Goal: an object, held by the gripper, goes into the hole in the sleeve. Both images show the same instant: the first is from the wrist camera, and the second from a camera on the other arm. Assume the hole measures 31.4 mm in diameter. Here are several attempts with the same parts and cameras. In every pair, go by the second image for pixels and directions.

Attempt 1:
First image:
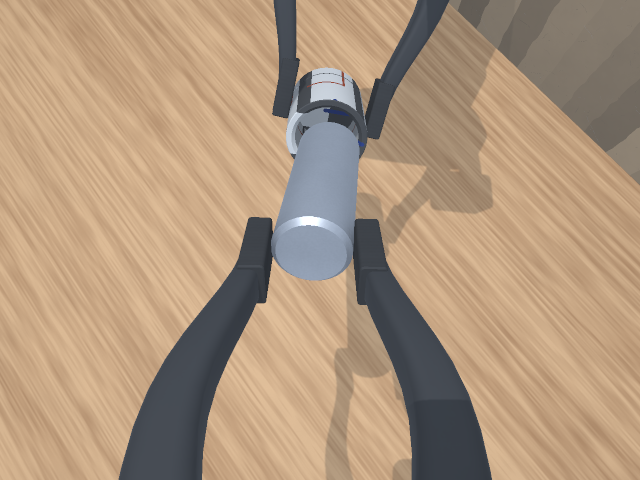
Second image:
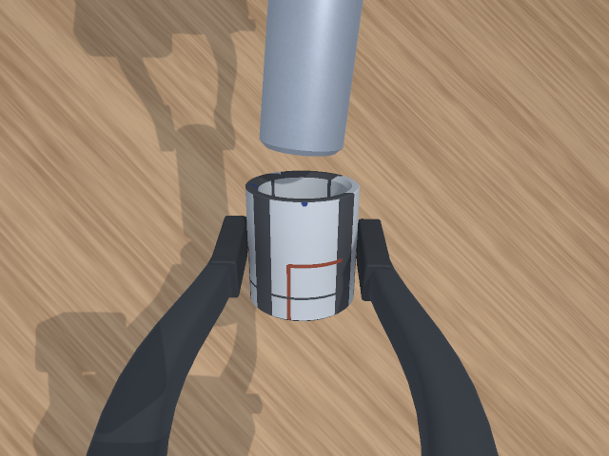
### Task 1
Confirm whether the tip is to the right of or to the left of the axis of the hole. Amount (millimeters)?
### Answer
0.7 mm left

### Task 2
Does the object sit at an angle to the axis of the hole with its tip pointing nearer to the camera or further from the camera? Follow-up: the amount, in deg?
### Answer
0 deg

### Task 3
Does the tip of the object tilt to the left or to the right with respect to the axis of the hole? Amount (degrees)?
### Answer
5 deg left

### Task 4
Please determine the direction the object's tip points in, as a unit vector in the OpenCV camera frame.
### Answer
[-0.10, 0.93, 0.36]

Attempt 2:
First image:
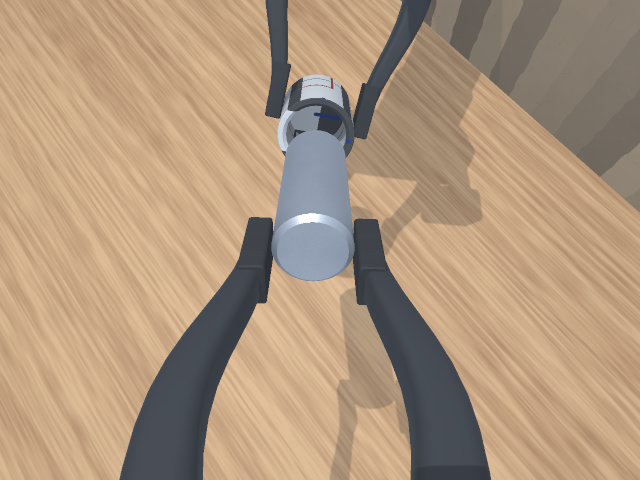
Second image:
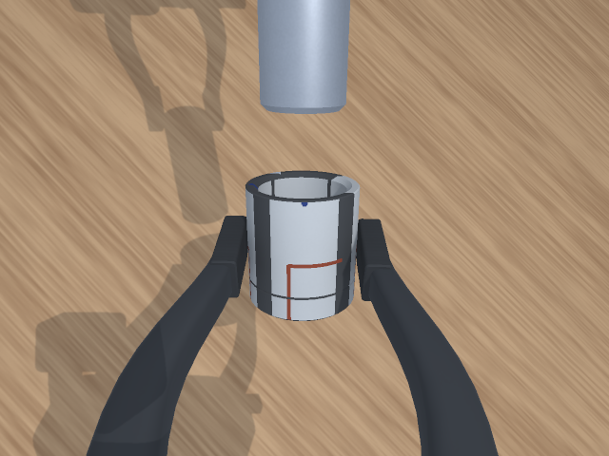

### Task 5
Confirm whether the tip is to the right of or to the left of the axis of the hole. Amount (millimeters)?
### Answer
0.0 mm

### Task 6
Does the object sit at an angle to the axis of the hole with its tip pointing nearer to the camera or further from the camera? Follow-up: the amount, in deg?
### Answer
0 deg

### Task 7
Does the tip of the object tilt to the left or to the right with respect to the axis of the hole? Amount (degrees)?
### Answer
0 deg

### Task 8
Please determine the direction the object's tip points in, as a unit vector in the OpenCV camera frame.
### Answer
[-0.01, 0.93, 0.36]
